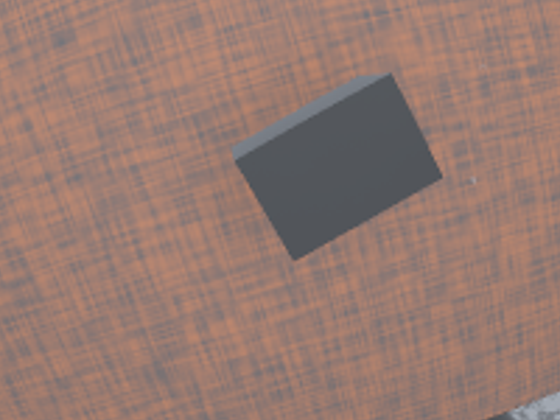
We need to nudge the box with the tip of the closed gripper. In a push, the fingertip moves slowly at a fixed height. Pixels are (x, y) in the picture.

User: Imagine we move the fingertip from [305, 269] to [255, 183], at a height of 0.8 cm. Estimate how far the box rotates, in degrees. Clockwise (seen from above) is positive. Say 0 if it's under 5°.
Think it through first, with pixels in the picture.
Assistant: In the picture, it goes mostly up.
The center of mass is at [329, 160]. Projected to the push's height, it's at [322, 155].
The push's line passes left of the center of mass.
Pushing up, left of the center of mass, turns it clockwise.
Answer: 45
